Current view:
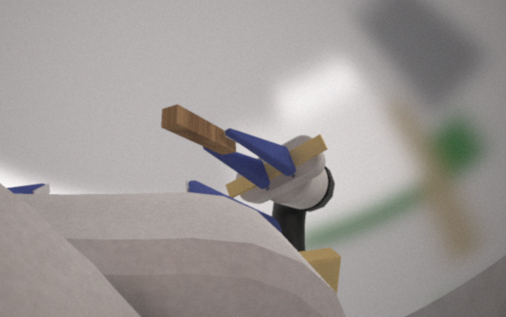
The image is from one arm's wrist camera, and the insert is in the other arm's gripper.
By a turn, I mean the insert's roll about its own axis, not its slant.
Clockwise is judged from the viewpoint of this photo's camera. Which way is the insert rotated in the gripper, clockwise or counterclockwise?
Clockwise
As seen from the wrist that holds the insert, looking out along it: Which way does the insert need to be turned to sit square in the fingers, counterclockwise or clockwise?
Clockwise
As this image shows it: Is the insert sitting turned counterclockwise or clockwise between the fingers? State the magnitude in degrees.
19° clockwise
